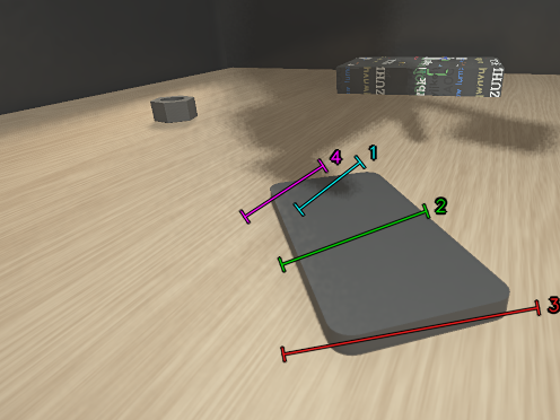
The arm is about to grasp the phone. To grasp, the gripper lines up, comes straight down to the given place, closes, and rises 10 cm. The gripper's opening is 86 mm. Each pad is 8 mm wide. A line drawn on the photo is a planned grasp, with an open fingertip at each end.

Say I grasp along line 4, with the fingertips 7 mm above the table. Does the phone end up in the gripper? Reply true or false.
false
